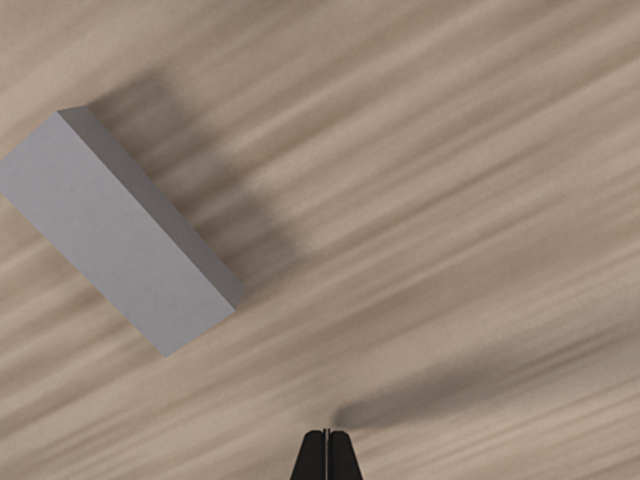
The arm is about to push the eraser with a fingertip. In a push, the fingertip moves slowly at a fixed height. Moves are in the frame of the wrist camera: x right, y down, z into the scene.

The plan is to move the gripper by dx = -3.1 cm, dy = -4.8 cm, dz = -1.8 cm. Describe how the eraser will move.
It slides, and turns counterclockwise by about 10° (seen from above).

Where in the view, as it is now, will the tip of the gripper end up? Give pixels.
(197, 265)

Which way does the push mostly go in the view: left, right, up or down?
up

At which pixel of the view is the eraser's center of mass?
(127, 237)
